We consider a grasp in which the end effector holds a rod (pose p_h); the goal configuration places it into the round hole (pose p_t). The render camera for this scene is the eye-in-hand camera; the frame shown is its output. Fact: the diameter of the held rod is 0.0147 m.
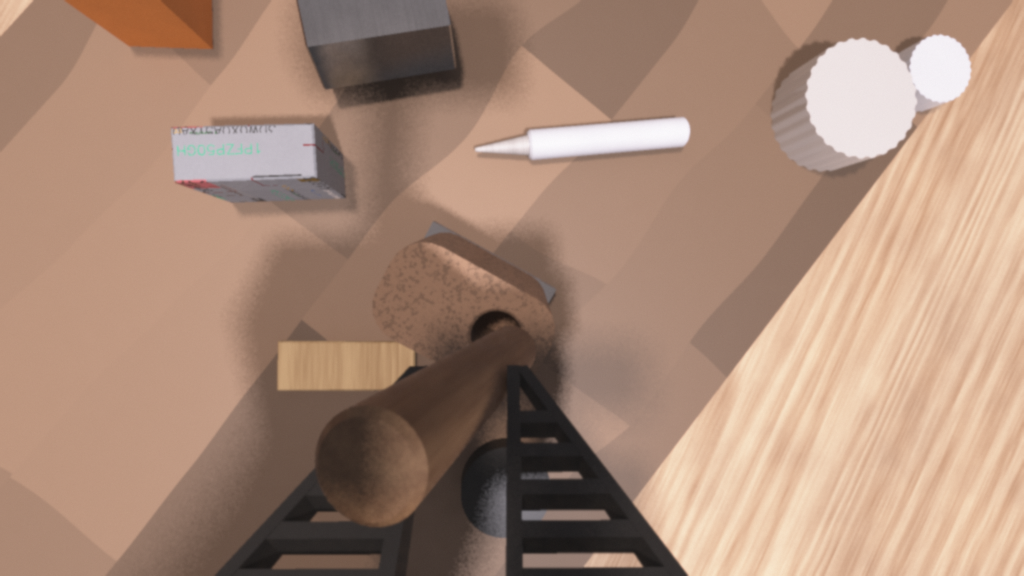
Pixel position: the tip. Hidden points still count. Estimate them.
[511, 350]

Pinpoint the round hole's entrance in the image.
[496, 336]

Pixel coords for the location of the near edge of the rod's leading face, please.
[513, 328]

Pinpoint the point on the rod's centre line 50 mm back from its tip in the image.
[458, 393]

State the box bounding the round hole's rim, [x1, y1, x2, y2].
[470, 311, 521, 361]

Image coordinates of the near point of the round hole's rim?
[497, 311]

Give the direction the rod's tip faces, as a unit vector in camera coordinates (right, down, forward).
[0.20, -0.04, 0.98]

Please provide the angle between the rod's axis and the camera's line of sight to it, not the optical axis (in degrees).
15°

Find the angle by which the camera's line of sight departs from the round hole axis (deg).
16°

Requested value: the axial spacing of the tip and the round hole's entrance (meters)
0.0017 m

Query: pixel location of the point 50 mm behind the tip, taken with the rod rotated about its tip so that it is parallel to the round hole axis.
[510, 432]

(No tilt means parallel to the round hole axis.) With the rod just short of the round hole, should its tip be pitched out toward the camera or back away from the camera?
Out toward the camera

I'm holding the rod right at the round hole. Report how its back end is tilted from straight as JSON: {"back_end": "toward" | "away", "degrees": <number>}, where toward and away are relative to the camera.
{"back_end": "toward", "degrees": 8}

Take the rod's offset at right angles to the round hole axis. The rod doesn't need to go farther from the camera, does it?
No, it doesn't.

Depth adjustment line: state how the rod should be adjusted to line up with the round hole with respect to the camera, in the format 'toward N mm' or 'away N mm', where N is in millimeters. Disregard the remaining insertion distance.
toward 3.4 mm
